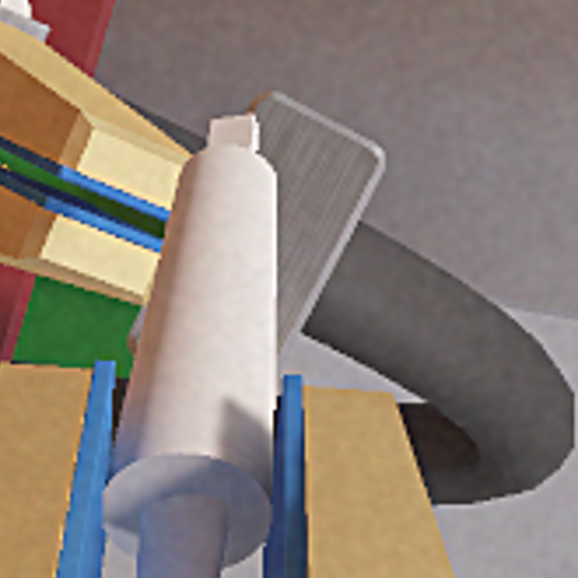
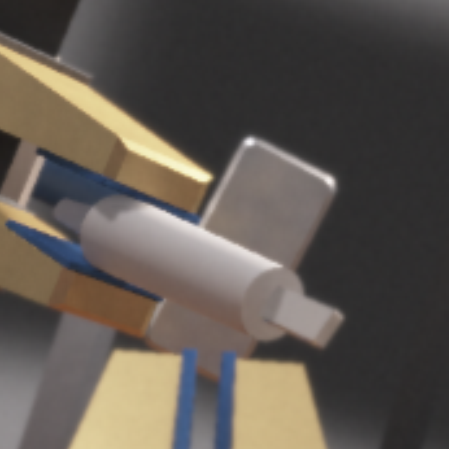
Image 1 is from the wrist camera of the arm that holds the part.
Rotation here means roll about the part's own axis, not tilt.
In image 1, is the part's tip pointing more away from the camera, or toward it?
Away
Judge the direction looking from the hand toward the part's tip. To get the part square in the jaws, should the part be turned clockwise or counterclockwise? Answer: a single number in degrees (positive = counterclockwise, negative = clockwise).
-16
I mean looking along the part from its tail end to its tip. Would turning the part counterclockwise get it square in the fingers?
No
